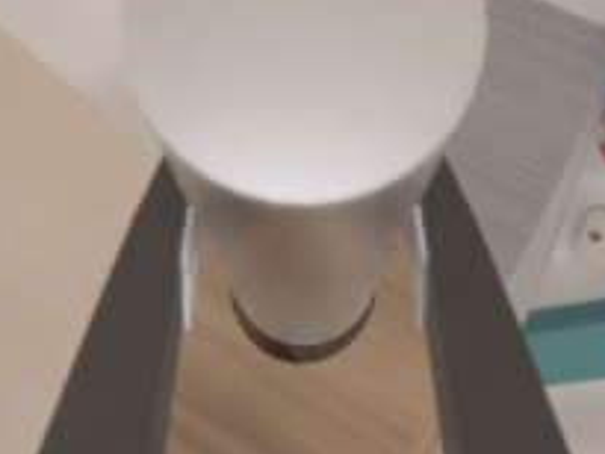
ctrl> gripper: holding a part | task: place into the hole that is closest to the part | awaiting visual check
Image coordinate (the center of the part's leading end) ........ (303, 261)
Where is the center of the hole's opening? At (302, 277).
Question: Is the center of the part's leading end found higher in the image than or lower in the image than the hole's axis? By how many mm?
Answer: 0.9 mm higher
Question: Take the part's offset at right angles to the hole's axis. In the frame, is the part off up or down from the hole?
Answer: up
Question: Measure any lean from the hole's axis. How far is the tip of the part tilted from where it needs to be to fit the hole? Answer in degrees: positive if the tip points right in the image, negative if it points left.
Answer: -10°
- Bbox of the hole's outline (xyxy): [229, 197, 377, 363]
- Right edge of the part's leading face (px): (378, 261)
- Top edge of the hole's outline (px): (302, 197)
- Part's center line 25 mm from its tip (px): (303, 235)
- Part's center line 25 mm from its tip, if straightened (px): (270, 232)
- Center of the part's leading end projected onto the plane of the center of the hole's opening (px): (314, 270)
